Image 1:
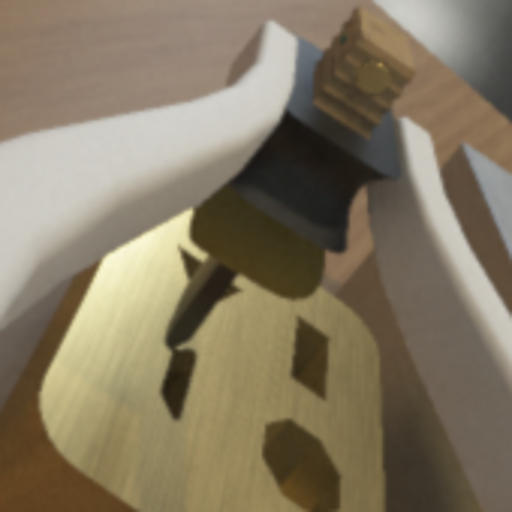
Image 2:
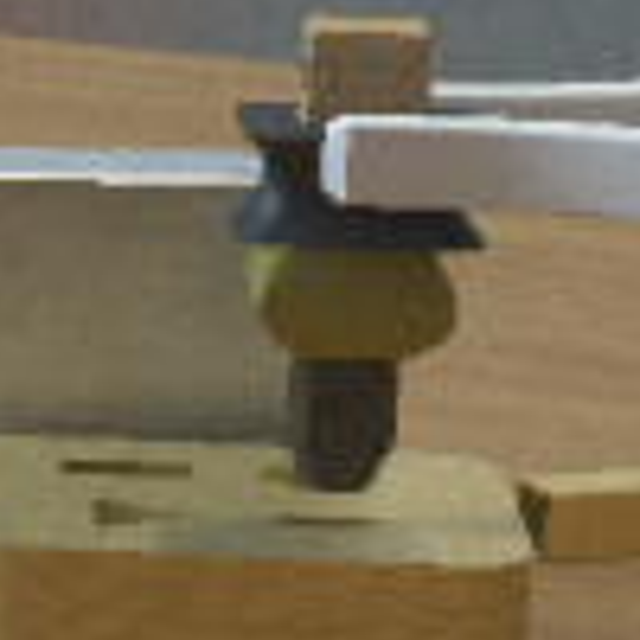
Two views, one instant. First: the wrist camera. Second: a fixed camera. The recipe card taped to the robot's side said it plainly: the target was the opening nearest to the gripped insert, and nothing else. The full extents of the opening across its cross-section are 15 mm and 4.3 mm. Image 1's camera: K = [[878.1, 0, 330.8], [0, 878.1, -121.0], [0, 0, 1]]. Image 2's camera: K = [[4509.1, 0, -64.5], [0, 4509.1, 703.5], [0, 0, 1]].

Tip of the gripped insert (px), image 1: [170, 333]
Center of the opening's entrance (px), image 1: [177, 378]
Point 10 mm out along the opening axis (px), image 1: [216, 330]
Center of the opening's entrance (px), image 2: [332, 522]
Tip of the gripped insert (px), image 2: [337, 491]
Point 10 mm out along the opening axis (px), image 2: [337, 442]
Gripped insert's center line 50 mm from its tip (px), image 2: [365, 80]
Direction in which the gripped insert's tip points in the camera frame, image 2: [-0.03, 0.94, 0.33]
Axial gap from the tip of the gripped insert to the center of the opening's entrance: 5.3 mm
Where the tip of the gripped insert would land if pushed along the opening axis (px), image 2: [335, 533]
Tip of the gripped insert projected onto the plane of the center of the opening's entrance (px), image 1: [149, 358]
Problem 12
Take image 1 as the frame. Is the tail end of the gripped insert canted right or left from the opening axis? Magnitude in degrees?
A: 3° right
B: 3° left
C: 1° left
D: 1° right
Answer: B
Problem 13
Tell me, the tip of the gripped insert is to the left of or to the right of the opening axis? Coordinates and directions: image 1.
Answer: Left
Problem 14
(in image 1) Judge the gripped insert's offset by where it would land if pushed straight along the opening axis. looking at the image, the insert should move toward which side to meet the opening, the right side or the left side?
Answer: the right side
